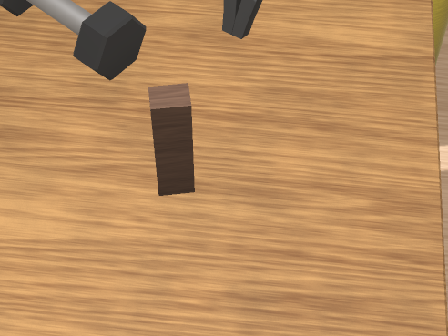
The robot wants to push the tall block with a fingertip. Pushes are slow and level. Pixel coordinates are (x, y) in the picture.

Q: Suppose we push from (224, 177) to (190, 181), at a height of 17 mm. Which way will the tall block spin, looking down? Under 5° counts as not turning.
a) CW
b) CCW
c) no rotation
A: a
